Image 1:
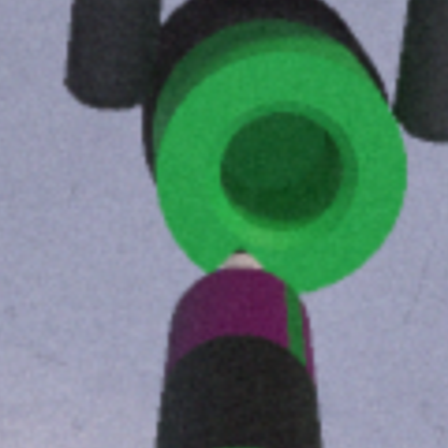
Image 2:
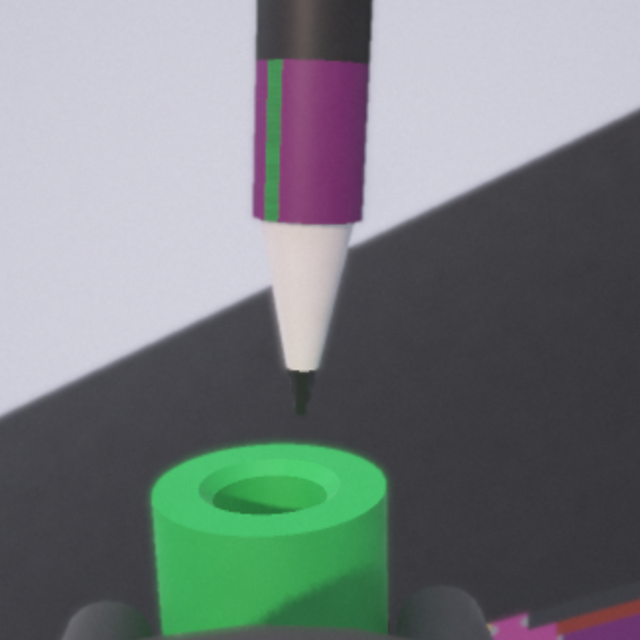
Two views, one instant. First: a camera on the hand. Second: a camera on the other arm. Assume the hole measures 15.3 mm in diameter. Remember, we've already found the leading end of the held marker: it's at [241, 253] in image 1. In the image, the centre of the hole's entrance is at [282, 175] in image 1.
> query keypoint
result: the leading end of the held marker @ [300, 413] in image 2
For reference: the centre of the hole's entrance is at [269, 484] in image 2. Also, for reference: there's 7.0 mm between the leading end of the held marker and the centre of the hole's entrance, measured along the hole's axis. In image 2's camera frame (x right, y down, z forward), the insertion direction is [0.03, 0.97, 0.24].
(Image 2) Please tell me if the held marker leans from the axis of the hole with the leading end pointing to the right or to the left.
Left
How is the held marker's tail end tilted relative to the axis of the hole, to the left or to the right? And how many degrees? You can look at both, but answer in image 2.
3.8° right
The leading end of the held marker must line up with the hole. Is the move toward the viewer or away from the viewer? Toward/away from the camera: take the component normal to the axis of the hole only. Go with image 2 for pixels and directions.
Toward
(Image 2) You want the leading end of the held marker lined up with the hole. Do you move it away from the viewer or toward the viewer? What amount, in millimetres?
8 mm toward
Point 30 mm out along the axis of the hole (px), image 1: [307, 250]
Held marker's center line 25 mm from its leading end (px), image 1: [240, 326]
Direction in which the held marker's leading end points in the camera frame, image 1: [-0.03, -0.21, 0.98]
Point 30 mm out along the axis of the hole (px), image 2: [259, 260]
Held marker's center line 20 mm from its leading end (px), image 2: [305, 271]
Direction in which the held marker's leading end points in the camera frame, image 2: [-0.03, 0.97, 0.23]
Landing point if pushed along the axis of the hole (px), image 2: [302, 461]
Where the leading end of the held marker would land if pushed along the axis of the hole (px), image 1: [237, 235]
